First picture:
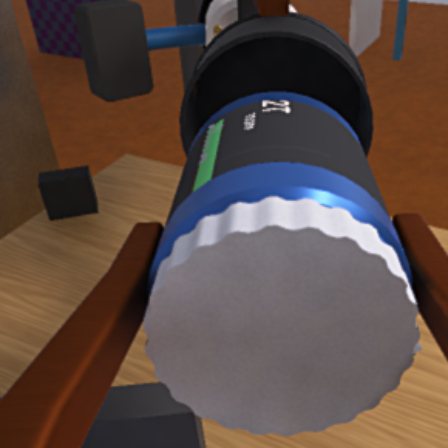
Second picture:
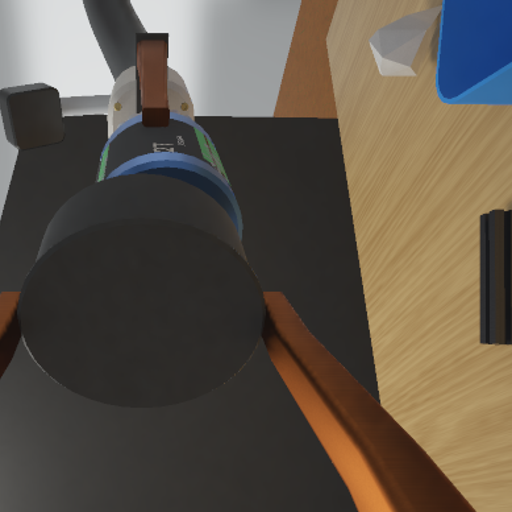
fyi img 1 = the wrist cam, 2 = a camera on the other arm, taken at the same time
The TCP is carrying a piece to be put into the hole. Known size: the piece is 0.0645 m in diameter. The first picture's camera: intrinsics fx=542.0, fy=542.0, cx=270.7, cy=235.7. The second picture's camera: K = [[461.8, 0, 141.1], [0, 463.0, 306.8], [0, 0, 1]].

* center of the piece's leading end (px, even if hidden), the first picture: [276, 179]
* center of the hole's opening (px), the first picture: [275, 132]
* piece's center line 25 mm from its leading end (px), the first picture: [277, 212]
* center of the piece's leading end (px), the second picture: [164, 239]
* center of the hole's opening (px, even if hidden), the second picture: [141, 269]
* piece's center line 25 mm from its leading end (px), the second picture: [162, 213]
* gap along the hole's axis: 22 mm
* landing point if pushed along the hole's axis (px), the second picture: [166, 270]
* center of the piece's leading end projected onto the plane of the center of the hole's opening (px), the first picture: [277, 155]

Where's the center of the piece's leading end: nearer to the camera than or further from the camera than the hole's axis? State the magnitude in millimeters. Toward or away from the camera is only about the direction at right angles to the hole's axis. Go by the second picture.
further, 1 mm

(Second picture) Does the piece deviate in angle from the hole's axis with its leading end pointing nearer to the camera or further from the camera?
nearer

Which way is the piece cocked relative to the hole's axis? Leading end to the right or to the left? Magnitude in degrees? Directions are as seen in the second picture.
0 deg
